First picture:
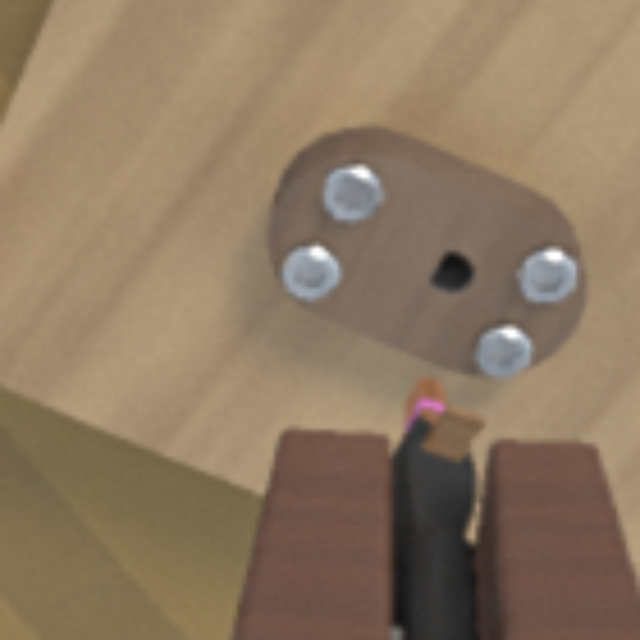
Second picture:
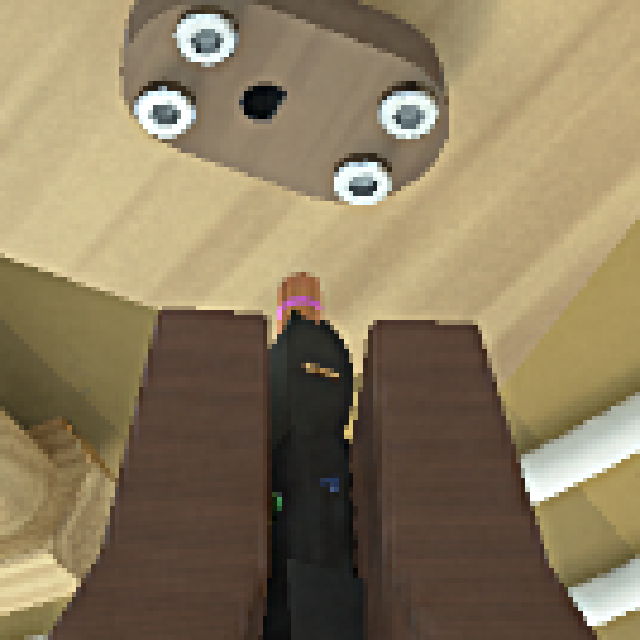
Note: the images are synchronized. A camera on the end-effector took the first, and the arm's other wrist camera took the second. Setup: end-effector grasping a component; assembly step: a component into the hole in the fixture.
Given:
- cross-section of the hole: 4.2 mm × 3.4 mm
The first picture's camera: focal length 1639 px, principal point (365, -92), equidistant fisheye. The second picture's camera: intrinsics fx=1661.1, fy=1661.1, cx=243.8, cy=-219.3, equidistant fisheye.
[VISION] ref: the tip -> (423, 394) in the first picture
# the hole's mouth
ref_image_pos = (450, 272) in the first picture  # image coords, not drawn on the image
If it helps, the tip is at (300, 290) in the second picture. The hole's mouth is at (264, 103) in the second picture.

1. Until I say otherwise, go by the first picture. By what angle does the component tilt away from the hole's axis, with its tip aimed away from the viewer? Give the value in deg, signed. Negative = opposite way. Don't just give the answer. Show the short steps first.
If it were straight, the component would be seen about 33° from end-on
It's seen about 38° from end-on
Its back end leans 38 - 33 = 5° away from the viewer, so its tip points toward the viewer
Final answer: -5
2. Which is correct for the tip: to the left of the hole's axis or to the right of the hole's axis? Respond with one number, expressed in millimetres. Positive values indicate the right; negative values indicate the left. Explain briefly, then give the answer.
Tip at (423, 394), hole at (450, 272)
Gap along the axis ≈ 22.6 mm
Pushed straight in, it lands at (421, 261)
Its miss has a component of 28.8 px to the left
Scale that way ≈ 10.9 px/mm
Offset = 28.8 / 10.9 = 2.6 mm
Final answer: -2.6
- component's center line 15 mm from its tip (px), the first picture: (427, 521)
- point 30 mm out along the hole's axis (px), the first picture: (459, 459)
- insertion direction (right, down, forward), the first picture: [0.02, -0.27, 0.96]
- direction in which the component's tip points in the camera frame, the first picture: [0.01, -0.37, 0.93]
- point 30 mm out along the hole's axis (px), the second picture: (267, 347)
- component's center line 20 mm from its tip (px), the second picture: (305, 467)
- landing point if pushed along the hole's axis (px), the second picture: (294, 113)
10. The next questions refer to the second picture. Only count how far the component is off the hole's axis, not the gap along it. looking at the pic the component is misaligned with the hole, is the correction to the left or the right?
to the left
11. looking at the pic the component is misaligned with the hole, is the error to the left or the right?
to the right
